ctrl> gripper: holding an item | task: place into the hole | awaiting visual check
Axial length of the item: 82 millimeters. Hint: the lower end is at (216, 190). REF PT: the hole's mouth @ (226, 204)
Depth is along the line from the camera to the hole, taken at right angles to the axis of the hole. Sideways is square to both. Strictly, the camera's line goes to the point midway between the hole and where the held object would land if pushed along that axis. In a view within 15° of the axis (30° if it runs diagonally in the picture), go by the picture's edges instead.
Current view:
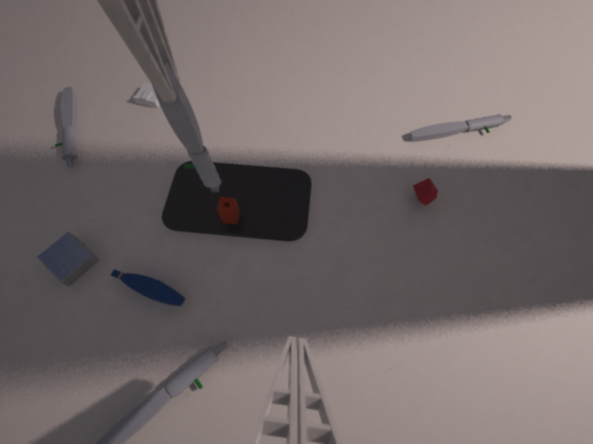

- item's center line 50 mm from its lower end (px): (187, 130)
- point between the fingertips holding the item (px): (171, 90)
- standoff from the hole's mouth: 0.022 m
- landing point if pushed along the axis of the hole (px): (224, 209)
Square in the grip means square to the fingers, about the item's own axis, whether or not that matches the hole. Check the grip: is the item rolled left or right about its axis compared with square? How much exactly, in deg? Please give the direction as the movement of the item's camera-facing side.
Can't tell exactly from this view: somewhere between 16° left and 31° right. I'd look again from closer, or from another side.
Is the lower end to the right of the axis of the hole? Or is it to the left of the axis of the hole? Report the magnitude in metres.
left, 0.002 m
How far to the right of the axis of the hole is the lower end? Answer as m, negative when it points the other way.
-0.002
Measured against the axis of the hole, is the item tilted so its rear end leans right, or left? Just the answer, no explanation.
left
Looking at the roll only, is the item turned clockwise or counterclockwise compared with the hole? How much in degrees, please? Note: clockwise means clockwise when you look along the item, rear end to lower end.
Unclear from this view: probably between 36° clockwise and 11° counterclockwise. A closer look or another angle would help.
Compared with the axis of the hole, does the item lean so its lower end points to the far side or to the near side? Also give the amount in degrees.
far side, 1°
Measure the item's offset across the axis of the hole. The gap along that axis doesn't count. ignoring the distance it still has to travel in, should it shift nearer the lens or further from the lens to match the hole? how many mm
further from the lens, 3 mm
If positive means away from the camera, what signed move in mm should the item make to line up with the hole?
+3 mm
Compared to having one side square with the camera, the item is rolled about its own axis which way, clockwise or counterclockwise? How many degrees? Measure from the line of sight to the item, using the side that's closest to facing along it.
Hard to tell from this view: somewhere between 50° clockwise and 2° clockwise. A closer look or another angle would help.
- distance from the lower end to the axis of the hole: 0.004 m
